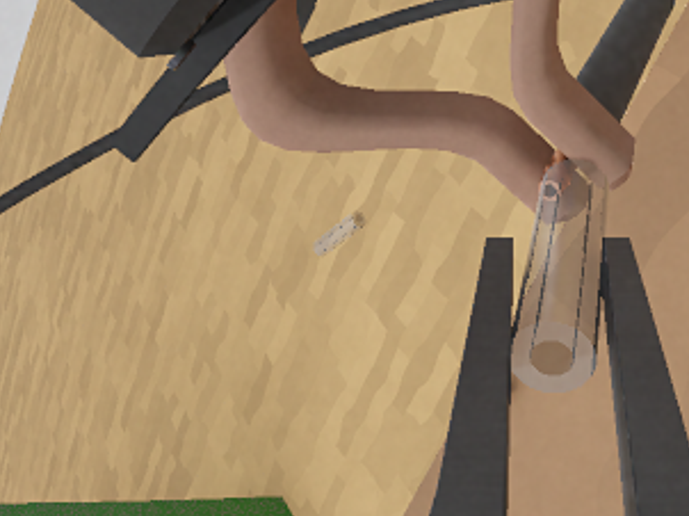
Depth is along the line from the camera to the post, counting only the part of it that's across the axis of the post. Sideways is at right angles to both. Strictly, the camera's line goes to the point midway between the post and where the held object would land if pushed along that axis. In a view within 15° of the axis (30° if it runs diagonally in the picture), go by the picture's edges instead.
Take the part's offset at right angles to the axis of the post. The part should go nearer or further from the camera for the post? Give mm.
Further, 5 mm.

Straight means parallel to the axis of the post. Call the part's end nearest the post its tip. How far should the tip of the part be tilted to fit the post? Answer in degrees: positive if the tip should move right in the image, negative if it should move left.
+8°

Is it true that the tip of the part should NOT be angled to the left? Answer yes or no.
yes

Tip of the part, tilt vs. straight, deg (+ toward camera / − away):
-4°

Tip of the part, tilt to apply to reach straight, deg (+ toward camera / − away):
4°

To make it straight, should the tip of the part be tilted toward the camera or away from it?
The tip should be tilted 4° toward the camera.

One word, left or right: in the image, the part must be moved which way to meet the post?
left

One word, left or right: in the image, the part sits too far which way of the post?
right
